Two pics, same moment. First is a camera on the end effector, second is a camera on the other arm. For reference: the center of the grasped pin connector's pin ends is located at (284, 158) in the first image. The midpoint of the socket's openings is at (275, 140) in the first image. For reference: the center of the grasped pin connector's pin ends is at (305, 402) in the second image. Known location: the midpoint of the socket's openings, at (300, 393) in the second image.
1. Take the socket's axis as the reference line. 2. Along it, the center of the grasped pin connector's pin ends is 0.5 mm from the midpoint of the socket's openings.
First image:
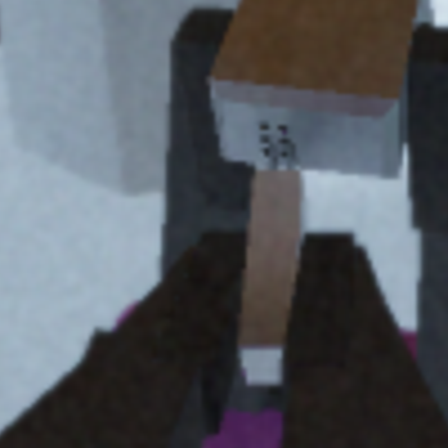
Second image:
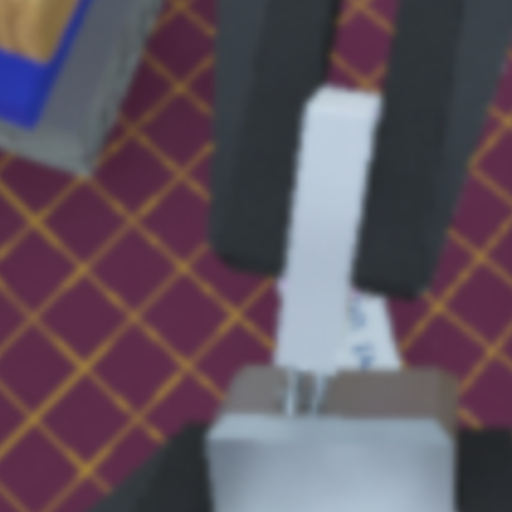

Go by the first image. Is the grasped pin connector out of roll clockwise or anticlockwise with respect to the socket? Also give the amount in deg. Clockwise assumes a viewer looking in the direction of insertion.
Can't tell exactly from this view: somewhere between 6 deg clockwise and 28 deg anticlockwise. I'd look again from closer, or from another side.
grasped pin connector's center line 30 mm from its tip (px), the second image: (342, 122)
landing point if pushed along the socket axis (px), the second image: (306, 406)
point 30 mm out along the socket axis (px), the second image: (284, 116)

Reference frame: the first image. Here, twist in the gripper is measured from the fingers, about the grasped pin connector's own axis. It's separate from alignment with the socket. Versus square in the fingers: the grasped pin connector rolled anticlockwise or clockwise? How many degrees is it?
Can't tell exactly from this view: probably between 21 deg clockwise and 13 deg anticlockwise. I'd look again from closer, or from another side.
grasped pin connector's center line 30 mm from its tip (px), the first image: (270, 351)
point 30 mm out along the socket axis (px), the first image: (216, 330)

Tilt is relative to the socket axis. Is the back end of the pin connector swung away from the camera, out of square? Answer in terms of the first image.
No

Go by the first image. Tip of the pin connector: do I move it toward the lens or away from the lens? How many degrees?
Toward the lens, 3°

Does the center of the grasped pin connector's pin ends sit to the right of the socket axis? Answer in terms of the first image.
yes

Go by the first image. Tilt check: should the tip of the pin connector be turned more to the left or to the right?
right

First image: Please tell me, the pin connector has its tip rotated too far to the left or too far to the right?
Too far to the left.
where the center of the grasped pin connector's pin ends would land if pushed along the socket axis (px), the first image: (284, 155)

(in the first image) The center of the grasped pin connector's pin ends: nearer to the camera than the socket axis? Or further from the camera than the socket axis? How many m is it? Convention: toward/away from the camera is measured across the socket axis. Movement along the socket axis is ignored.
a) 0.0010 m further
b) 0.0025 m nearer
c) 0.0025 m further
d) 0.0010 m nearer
c

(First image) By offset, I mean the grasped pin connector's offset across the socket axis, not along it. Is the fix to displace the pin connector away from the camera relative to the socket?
No
